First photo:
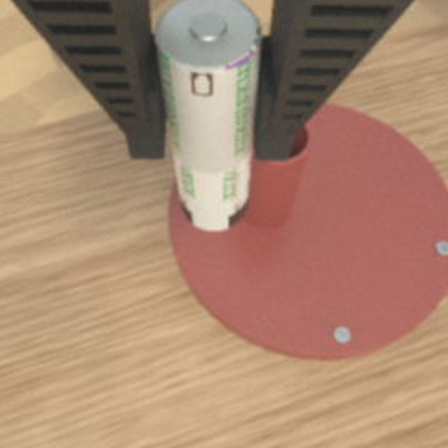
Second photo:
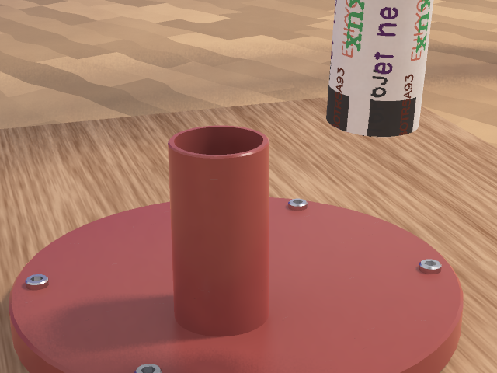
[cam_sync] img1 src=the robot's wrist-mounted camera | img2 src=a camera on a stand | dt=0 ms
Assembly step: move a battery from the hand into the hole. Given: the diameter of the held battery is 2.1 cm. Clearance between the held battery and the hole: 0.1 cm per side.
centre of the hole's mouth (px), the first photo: (278, 134)
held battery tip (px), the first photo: (214, 201)
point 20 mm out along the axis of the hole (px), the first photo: (285, 97)
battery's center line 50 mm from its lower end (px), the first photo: (210, 97)
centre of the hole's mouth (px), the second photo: (218, 140)
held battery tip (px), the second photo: (372, 122)
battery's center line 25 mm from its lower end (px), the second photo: (382, 13)
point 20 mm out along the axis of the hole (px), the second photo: (217, 63)
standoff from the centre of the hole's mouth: 12.2 mm
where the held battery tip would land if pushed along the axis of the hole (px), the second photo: (370, 172)
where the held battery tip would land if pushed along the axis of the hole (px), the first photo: (213, 220)
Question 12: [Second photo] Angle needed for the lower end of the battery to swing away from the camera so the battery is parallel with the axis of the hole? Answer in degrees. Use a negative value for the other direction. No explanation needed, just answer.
-2
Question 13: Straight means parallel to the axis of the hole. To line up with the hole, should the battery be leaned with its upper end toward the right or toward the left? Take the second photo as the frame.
Its upper end should be leaned toward the left.
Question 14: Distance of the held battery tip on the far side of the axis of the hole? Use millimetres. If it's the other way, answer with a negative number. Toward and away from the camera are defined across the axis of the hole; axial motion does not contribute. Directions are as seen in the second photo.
-23.2
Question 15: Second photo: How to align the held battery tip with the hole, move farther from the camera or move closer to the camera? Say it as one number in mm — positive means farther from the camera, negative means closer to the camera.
23.2
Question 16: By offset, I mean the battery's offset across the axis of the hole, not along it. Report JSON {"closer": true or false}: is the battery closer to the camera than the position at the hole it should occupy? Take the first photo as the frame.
{"closer": true}
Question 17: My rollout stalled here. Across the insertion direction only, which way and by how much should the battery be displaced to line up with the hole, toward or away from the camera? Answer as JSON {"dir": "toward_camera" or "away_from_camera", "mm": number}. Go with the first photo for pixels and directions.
{"dir": "away_from_camera", "mm": 39.3}
